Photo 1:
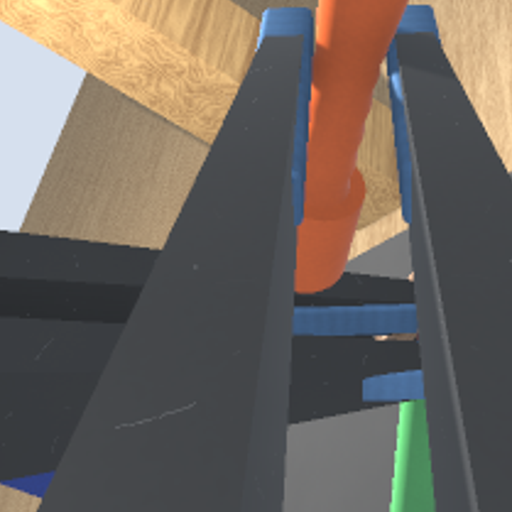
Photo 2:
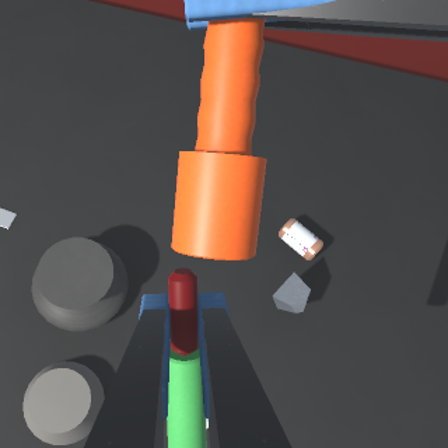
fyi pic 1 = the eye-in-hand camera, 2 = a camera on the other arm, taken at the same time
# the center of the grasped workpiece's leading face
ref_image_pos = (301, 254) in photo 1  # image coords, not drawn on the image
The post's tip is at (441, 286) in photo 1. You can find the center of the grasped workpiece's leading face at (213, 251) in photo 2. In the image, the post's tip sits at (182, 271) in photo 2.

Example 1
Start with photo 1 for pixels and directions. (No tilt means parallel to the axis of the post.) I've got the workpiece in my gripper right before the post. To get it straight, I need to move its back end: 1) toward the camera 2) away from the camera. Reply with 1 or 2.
2

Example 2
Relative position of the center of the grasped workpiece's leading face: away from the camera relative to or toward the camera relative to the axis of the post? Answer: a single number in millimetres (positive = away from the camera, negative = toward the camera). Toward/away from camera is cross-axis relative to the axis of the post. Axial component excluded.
-9

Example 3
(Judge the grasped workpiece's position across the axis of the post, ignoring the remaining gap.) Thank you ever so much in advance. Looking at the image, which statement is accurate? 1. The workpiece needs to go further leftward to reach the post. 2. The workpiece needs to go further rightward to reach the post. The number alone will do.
2

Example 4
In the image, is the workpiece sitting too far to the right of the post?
No

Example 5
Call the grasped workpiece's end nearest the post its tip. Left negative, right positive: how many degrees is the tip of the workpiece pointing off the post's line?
-9°

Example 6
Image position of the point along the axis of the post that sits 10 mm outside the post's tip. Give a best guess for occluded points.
(446, 244)

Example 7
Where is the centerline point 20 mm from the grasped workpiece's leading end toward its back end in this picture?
(321, 169)

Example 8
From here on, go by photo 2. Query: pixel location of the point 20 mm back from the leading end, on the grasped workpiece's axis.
(224, 137)

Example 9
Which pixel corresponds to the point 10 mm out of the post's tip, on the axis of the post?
(181, 230)

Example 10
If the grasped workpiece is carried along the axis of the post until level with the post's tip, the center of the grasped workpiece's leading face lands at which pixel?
(213, 317)

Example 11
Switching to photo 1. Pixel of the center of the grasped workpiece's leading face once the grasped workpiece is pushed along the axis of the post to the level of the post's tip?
(300, 311)

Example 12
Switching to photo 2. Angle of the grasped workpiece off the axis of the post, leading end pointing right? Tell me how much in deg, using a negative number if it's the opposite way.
-6

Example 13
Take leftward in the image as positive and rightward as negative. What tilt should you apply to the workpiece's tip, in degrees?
-6°

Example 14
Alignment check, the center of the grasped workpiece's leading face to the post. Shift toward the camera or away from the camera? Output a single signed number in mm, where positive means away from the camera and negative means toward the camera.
25

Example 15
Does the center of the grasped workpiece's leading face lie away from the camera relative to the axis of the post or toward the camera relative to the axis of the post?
Toward
